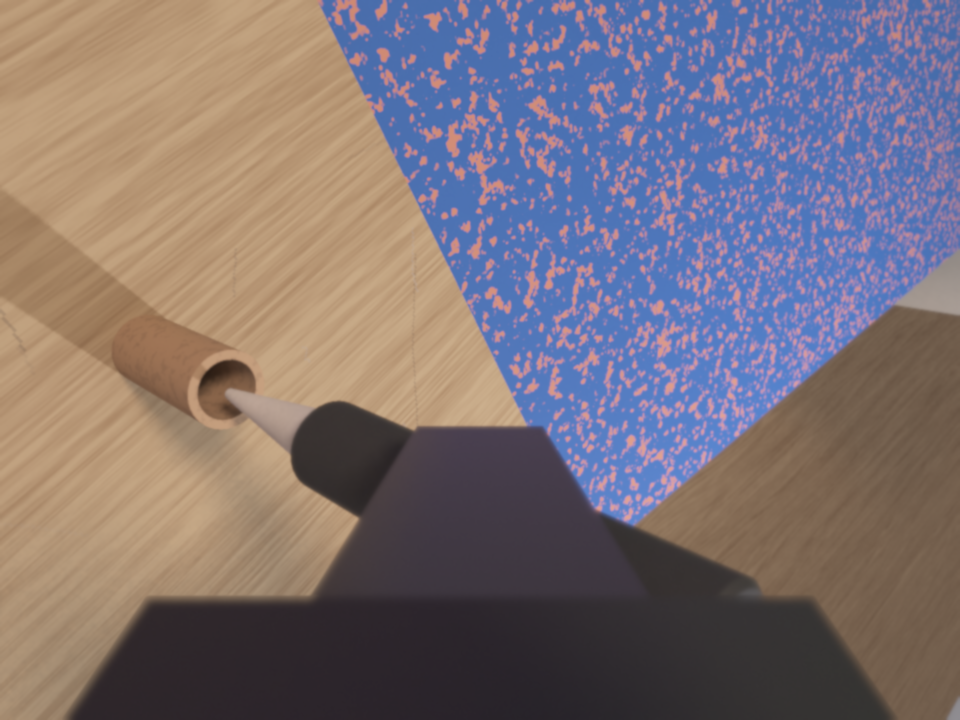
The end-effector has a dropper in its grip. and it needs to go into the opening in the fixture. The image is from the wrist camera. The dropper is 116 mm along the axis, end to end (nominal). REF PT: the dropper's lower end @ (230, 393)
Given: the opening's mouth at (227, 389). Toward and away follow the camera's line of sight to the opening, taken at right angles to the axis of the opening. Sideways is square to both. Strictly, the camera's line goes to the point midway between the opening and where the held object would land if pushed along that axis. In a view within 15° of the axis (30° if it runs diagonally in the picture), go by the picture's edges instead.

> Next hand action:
It's lined up and straight, so guide it straight in.
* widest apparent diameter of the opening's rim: 64 px
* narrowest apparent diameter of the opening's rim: 55 px
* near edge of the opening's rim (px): (202, 376)
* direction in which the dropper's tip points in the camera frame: [-0.69, -0.21, 0.69]
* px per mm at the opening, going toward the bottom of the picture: 4.8
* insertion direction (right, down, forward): [-0.69, -0.22, 0.69]
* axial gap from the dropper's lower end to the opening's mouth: 2.3 mm
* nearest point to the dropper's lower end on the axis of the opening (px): (232, 392)
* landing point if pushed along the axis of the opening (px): (224, 391)
